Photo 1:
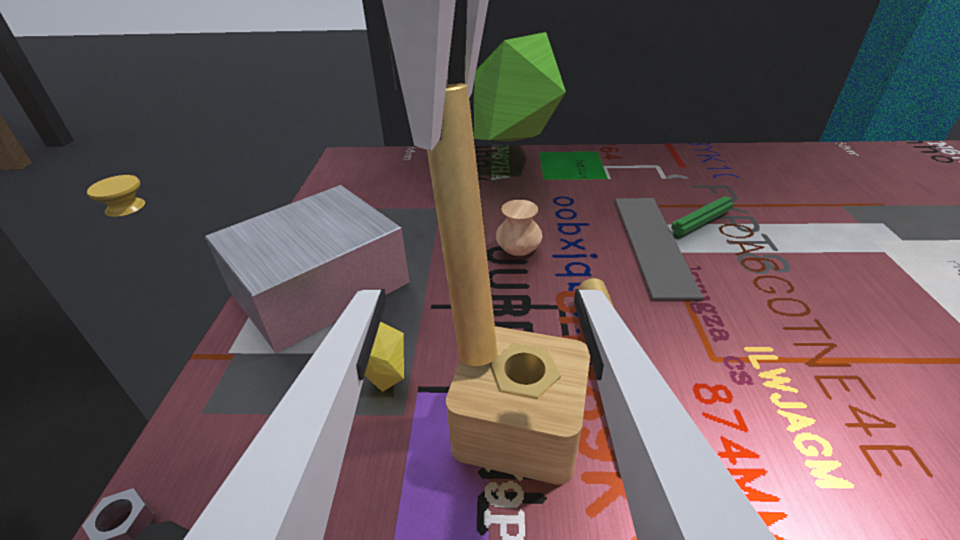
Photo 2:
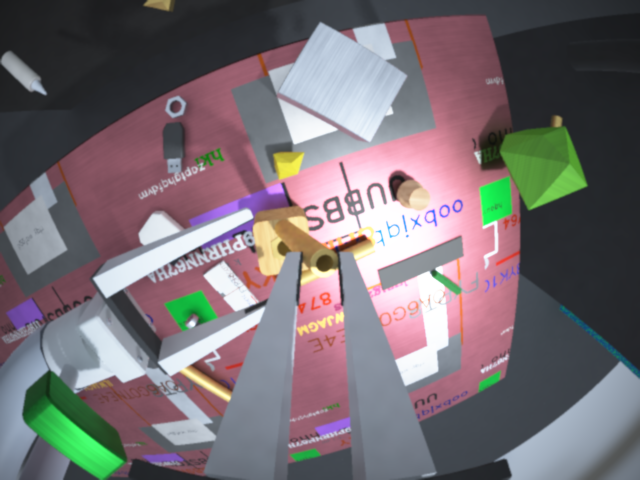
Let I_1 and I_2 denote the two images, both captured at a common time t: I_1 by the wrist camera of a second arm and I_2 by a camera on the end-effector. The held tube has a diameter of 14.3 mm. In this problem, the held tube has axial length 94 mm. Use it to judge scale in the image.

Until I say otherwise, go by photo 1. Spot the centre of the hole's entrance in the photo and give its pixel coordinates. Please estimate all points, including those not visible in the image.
(524, 368)

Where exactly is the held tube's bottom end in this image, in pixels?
(478, 354)

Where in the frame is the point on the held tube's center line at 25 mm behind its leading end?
(470, 295)

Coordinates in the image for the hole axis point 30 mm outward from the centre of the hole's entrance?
(527, 308)

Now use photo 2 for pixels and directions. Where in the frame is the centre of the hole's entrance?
(286, 248)

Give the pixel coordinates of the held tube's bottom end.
(283, 228)

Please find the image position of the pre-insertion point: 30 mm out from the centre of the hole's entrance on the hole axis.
(288, 264)

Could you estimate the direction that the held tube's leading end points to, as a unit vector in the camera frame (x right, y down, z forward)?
[-0.32, -0.21, 0.92]

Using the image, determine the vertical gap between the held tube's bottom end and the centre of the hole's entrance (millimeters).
2.9 mm

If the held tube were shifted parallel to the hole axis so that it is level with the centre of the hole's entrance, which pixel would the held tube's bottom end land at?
(283, 227)

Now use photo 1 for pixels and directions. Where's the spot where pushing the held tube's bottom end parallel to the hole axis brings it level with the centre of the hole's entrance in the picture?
(478, 359)

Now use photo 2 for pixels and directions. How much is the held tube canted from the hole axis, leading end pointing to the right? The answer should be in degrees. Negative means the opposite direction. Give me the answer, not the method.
-10

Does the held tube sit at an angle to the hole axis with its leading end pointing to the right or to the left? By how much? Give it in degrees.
left, 10 deg

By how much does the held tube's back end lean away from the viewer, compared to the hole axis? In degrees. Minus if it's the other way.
-8

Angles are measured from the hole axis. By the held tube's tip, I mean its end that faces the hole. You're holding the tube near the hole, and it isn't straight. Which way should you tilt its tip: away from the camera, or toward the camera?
toward

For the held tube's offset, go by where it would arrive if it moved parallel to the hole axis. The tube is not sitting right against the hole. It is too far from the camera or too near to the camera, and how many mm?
Too near to the camera, by 17.6 mm.

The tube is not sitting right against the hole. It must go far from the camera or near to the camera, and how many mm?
Far from the camera, by 17.6 mm.
